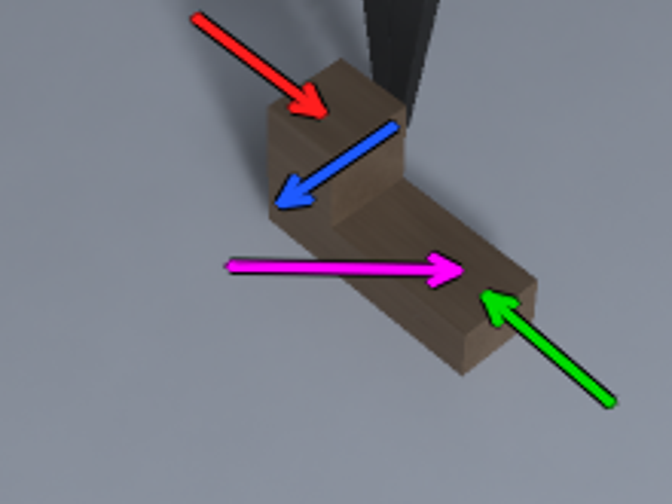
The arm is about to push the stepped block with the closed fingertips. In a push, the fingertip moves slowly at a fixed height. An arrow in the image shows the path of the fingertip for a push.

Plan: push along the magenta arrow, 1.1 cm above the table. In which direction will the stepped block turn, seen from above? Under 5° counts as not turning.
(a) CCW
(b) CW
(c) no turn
a
